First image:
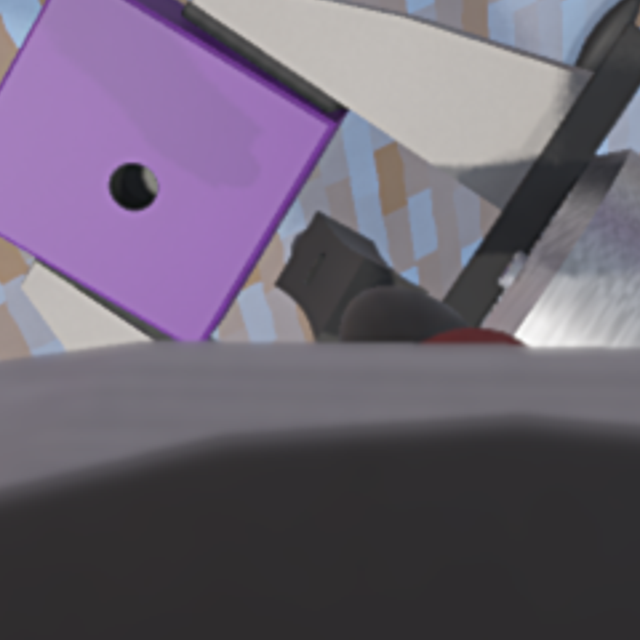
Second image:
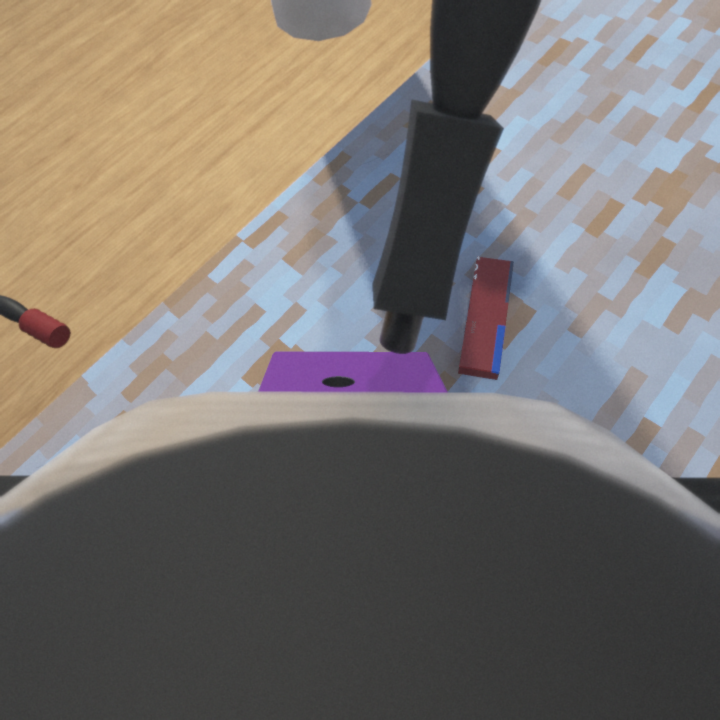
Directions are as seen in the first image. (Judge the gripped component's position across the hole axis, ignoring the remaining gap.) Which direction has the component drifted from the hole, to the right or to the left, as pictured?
It has drifted to the right.

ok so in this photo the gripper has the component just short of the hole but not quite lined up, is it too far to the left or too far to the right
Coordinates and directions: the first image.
too far to the right

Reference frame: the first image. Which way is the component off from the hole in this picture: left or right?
right

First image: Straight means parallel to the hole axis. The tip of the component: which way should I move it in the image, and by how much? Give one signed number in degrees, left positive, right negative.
-18.5°

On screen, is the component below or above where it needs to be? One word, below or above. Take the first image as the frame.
below

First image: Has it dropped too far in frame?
Yes

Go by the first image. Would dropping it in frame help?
No
